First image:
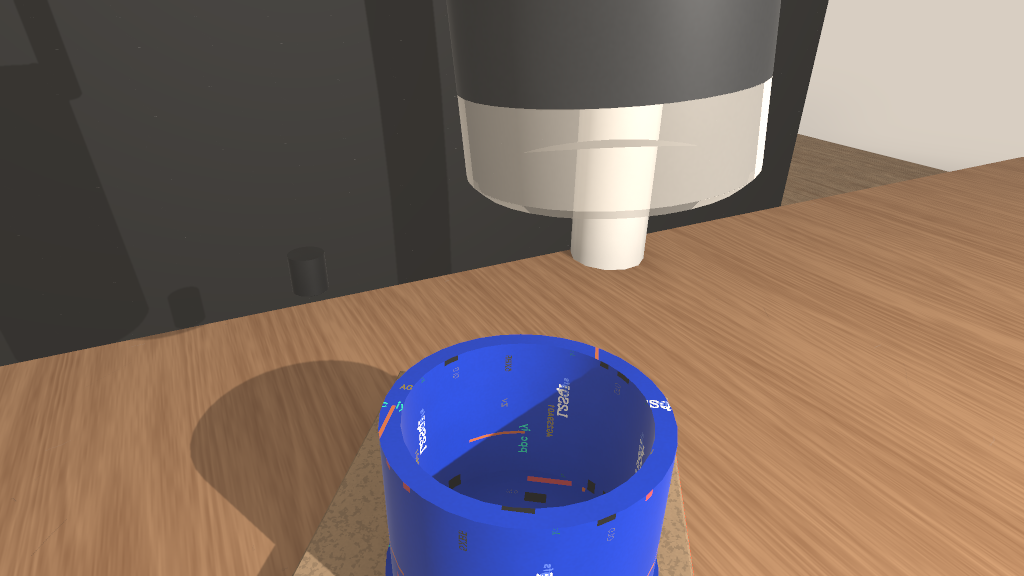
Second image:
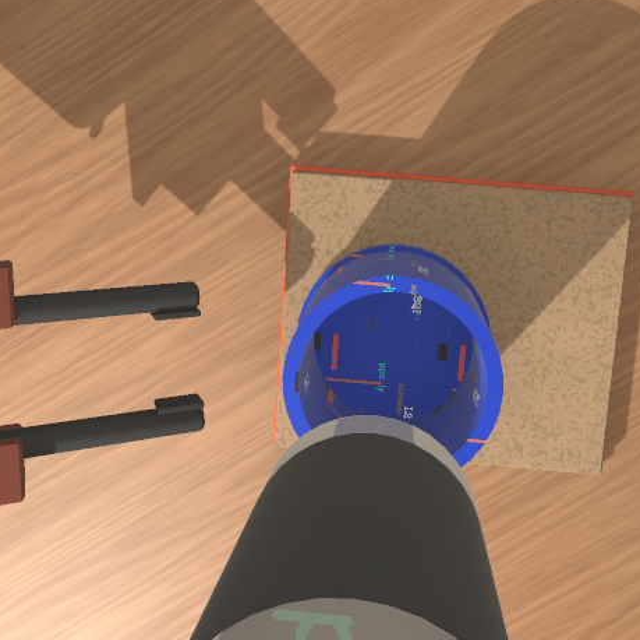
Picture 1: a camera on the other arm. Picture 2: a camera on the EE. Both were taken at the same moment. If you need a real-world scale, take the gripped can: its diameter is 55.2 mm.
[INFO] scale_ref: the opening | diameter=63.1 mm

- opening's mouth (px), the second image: (392,384)
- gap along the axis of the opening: 63.8 mm
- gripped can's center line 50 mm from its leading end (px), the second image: (356,626)
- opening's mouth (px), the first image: (527,410)

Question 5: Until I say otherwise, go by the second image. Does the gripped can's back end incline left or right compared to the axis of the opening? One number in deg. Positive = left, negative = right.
1
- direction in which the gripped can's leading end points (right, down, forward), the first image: [0.08, 0.89, 0.45]
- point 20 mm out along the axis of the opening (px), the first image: (530,343)
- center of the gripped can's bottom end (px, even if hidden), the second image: (367,520)
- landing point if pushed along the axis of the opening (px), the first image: (584,429)

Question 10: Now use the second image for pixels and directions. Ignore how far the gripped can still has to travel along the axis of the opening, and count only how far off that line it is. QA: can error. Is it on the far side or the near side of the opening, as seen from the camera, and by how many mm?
Far side, 14.2 mm
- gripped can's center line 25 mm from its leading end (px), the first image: (608,33)

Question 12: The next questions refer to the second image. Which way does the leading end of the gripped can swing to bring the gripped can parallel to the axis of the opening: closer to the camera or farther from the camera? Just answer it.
closer
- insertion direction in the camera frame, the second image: [0.04, -0.12, 0.99]
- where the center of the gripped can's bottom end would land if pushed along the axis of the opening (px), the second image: (375,424)
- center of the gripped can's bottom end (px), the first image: (608,171)
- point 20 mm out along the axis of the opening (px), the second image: (391,406)

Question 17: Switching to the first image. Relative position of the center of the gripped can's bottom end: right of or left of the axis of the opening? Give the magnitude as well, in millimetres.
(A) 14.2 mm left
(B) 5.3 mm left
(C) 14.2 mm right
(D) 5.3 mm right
C

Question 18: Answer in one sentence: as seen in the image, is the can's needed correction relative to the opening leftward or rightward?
Its needed correction is leftward.
